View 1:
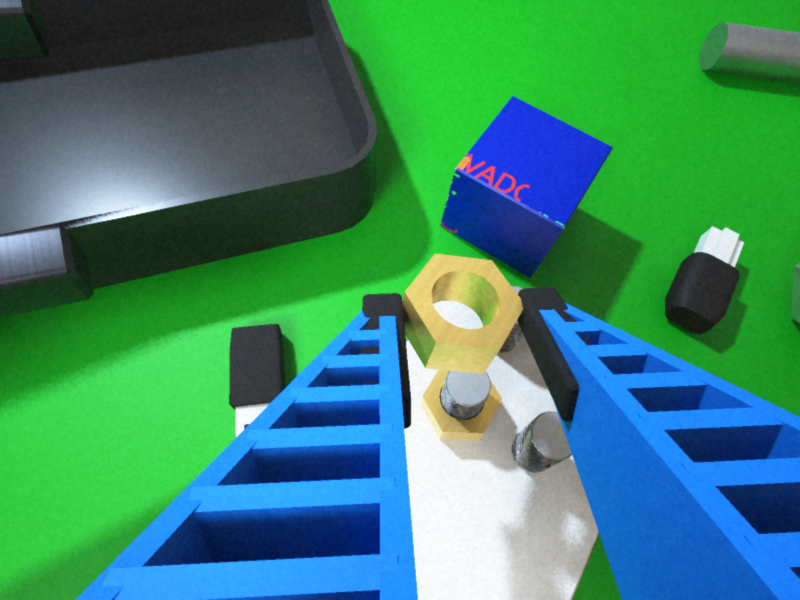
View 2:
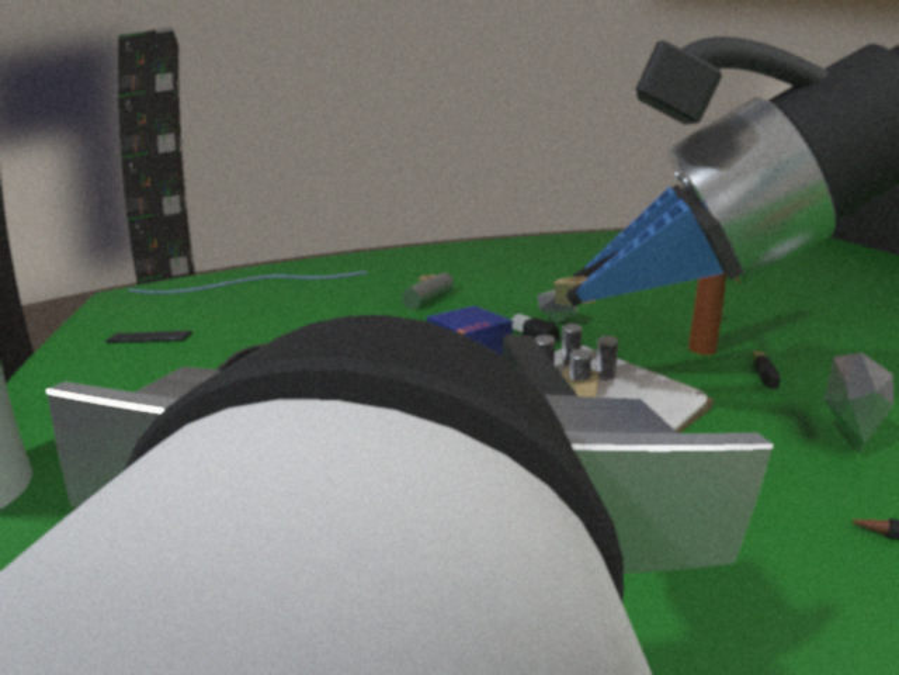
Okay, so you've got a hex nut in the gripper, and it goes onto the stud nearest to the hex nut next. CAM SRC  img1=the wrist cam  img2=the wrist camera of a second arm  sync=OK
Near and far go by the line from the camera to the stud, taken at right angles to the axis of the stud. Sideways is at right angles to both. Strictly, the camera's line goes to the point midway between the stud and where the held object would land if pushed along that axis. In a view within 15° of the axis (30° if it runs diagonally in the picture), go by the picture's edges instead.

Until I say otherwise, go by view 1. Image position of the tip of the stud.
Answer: (468, 383)

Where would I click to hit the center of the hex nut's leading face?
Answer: (452, 327)

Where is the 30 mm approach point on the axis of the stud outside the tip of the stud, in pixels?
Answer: (488, 337)

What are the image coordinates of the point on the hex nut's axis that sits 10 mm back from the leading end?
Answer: (465, 299)

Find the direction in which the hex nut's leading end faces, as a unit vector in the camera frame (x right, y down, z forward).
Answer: [-0.14, 0.55, 0.82]

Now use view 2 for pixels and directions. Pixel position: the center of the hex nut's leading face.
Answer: (577, 300)

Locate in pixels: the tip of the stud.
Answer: (580, 353)

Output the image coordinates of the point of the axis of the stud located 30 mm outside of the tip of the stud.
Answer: (582, 299)

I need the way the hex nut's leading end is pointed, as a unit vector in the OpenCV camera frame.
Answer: [0.14, 0.96, 0.23]

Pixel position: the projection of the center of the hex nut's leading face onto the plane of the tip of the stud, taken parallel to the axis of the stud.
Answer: (576, 359)

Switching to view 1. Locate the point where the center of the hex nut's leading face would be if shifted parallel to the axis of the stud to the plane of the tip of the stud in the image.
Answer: (439, 377)

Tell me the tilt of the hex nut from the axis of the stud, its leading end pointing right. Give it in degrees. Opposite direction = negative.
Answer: -4.7

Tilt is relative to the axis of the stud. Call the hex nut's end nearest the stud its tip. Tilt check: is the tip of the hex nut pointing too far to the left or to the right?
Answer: left

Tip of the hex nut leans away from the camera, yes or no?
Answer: No

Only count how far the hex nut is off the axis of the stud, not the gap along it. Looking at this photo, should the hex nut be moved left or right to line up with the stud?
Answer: It should be moved right.

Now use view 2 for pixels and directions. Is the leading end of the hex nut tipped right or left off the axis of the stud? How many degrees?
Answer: 5.7° right
